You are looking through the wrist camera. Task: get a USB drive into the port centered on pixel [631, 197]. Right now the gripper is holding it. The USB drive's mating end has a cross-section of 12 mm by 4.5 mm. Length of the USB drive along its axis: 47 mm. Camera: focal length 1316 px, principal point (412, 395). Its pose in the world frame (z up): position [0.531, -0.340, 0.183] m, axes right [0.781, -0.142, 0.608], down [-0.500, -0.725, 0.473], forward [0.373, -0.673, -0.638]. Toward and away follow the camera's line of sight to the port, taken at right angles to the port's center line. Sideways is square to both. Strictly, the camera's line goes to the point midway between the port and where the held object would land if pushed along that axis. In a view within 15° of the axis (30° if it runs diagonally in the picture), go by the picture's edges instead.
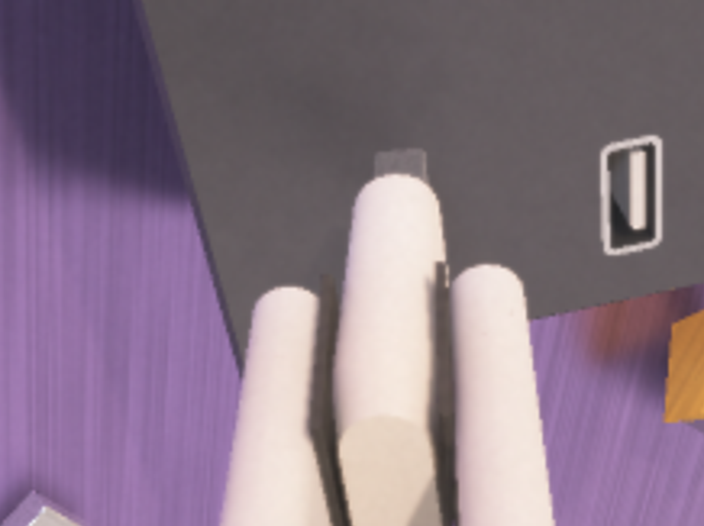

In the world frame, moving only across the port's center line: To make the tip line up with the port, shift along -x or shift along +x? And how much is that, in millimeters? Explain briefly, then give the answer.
Move right ≈ 20.6 mm, along [0.86, 0.27, 0.44]
Move farther from the camera ≈ 17.0 mm, along [0.23, -0.96, 0.13]
x: 20.6 × 0.86 + 17.0 × 0.23 = 21.6 mm
=> 21.6 mm +x
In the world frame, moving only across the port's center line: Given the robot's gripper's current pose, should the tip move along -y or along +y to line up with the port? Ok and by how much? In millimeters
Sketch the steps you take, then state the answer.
Move right ≈ 20.6 mm, along [0.86, 0.27, 0.44]
Move farther from the camera ≈ 17.0 mm, along [0.23, -0.96, 0.13]
y: 20.6 × 0.27 + 17.0 × -0.96 = -10.8 mm
=> 10.8 mm -y
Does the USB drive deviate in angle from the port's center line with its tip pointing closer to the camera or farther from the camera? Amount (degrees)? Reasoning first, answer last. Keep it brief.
Tip at (407, 208)
30 mm back along its center line: (399, 371)
If it were straight, that would be at (476, 415)
The difference has a component of 64.1 px closer to the camera
At about 9.81 px/mm, that's 64.1 / 9.81 = 6.5 mm
Its back end leans asin(6.5 / 30) = 13° that way, so its tip points farther from the camera
=> 13° farther
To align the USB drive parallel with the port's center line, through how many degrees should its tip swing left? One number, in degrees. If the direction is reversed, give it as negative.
7
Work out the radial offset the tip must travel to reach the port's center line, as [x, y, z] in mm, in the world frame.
[21.7, -10.8, 11.2]
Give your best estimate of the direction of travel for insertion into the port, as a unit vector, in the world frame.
[0.46, -0.01, -0.89]
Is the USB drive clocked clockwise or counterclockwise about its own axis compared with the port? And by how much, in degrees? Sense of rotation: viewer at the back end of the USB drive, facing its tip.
1° clockwise
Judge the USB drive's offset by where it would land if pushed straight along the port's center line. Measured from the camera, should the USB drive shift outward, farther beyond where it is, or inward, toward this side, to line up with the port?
Outward
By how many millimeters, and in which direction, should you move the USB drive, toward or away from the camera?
17.0 mm away from the camera
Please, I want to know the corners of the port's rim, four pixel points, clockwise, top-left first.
(607, 151), (654, 141), (655, 240), (610, 250)
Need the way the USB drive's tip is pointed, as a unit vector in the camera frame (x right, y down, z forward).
[0.02, -0.53, 0.85]
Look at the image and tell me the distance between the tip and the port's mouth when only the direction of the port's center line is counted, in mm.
8.8
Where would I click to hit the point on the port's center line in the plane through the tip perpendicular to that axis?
(658, 243)
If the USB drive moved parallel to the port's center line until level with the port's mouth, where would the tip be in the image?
(391, 161)
